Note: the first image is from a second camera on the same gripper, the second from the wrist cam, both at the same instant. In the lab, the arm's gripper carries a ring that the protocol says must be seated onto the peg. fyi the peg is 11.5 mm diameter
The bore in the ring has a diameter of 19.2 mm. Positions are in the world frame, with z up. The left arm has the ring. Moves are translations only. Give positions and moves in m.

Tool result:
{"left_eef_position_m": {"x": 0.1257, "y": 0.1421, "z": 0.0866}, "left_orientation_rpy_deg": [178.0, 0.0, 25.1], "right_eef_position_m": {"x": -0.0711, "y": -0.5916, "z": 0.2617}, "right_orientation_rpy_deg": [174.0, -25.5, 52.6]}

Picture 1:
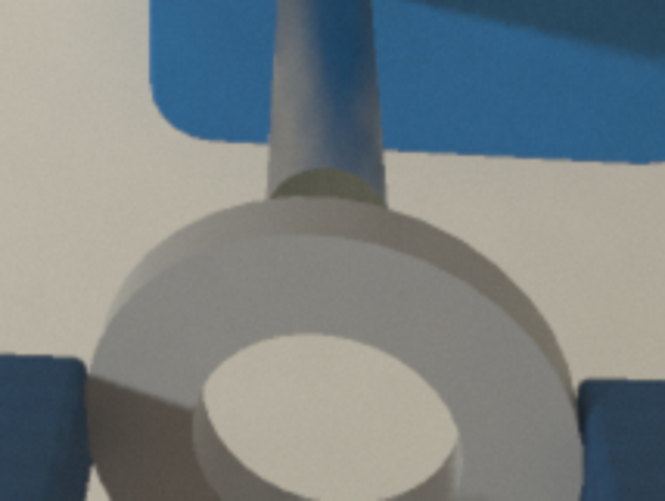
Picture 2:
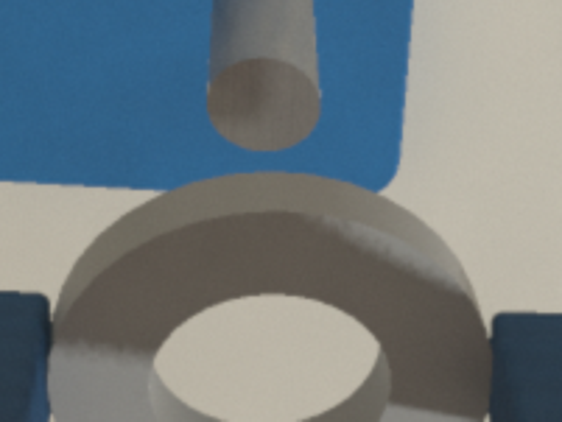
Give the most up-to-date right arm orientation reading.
[174.0, -25.5, 52.6]
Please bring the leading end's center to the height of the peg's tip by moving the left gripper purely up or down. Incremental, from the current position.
{"x": 0.0000, "y": 0.0000, "z": -0.0263}
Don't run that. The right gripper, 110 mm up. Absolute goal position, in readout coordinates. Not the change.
{"x": -0.0711, "y": -0.5916, "z": 0.3717}
